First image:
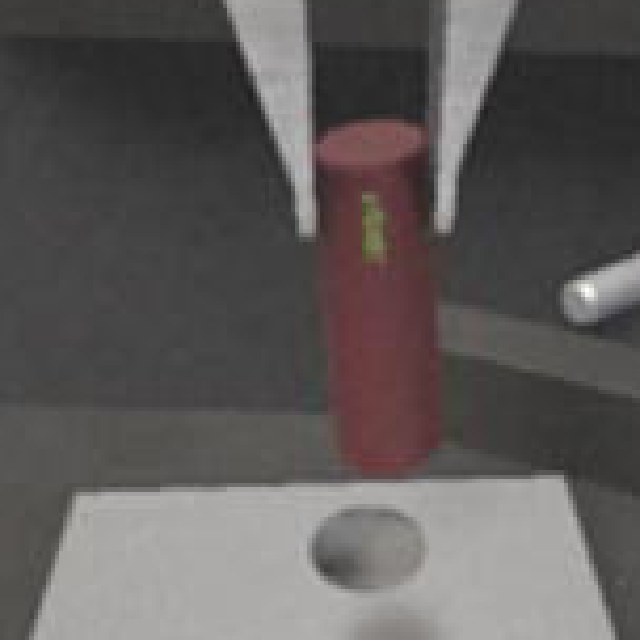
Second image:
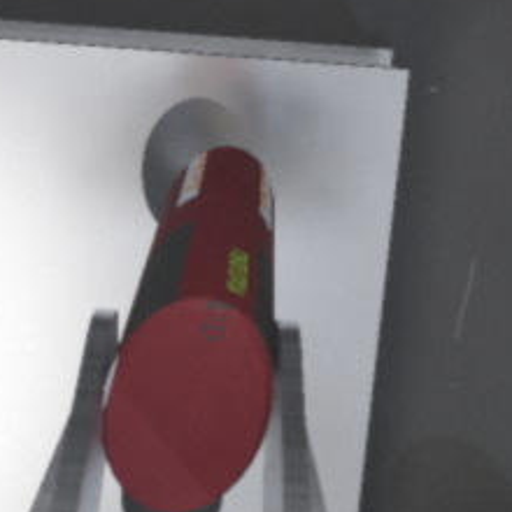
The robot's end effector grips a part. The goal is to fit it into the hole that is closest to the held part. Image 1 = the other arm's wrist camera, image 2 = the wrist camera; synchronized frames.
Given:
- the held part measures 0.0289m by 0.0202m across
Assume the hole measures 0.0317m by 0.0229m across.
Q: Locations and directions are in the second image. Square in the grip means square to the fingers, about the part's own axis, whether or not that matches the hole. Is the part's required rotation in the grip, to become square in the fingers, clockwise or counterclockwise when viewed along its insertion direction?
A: Counterclockwise
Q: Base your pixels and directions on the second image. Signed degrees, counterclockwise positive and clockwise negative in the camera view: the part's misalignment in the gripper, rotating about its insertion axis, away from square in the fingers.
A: -10.4°
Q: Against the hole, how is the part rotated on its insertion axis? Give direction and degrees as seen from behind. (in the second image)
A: Clockwise 10.4°
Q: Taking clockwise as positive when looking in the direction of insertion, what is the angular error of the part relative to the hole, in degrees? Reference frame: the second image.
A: 10.4°
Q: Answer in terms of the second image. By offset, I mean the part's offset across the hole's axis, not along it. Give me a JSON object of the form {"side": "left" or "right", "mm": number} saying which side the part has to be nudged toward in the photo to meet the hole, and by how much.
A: {"side": "left", "mm": 4.8}
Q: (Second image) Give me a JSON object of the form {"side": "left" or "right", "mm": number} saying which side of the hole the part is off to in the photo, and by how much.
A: {"side": "right", "mm": 4.8}
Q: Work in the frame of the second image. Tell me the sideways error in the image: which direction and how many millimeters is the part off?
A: Right, 4.8 mm
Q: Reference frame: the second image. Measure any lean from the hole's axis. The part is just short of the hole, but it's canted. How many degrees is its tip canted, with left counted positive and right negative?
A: -2.8°
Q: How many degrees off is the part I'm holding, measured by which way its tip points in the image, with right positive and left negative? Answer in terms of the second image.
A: 2.8°
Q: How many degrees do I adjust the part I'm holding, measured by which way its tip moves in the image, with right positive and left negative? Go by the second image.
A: -2.8°
